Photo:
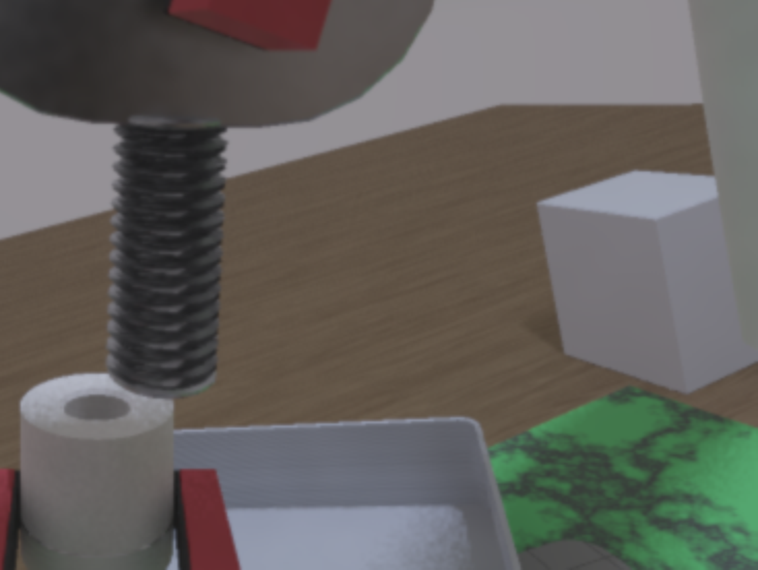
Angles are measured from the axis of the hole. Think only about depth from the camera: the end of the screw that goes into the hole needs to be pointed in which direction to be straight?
Toward the camera
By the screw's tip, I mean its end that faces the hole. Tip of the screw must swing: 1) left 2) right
2
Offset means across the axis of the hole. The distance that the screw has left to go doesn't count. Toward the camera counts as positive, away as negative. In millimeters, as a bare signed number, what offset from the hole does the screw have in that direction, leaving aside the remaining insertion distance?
60.8
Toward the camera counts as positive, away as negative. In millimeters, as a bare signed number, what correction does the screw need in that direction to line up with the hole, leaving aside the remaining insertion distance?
-60.8
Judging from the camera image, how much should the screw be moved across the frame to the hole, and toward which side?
7.3 mm toward the left
